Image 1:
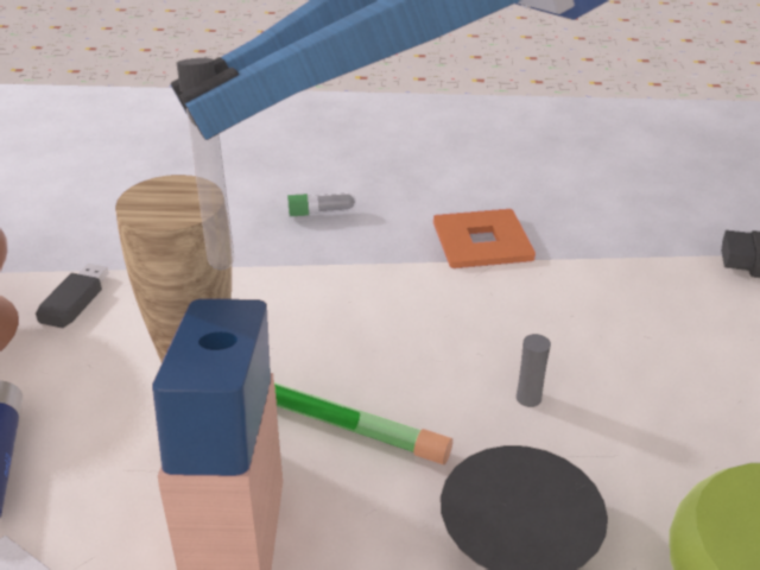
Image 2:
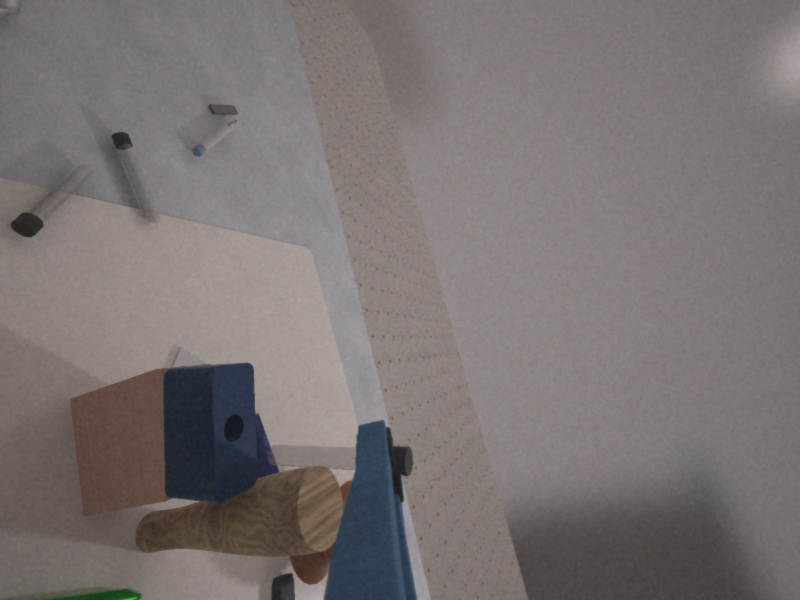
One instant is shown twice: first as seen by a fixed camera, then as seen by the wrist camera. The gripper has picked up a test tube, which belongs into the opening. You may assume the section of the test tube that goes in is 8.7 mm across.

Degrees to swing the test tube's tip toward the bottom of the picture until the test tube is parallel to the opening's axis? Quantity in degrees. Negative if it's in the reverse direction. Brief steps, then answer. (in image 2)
Tip at [268, 454]
50 mm back along its center line: [371, 459]
If it were straight, that would be at [368, 459]
The difference has a component of 0.4 px toward the top of the picture
At about 2.64 px/mm, that's 0.4 / 2.64 = 0.2 mm
Its back end leans asin(0.2 / 50) = 0° that way
=> 0
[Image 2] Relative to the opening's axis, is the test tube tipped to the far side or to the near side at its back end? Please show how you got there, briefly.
If it were straight, the test tube would be seen about 51° from end-on
It's seen about 54° from end-on
Its back end leans 54 - 51 = 3° to the far side, so its tip points to the near side
=> far side
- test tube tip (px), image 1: [222, 268]
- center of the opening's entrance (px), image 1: [217, 340]
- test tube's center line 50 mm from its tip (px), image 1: [202, 115]
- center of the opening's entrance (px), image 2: [234, 428]
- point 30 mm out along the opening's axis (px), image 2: [286, 429]
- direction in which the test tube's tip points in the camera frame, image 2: [-0.95, 0.08, 0.32]
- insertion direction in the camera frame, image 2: [-0.92, 0.10, 0.37]
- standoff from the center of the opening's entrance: 20.5 mm
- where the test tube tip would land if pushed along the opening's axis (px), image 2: [233, 452]
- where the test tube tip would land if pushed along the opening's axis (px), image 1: [226, 324]
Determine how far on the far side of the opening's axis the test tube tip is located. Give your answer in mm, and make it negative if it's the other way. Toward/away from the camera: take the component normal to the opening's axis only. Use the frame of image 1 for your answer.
10.6
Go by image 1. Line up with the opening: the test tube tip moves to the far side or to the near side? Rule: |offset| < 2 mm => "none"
near side
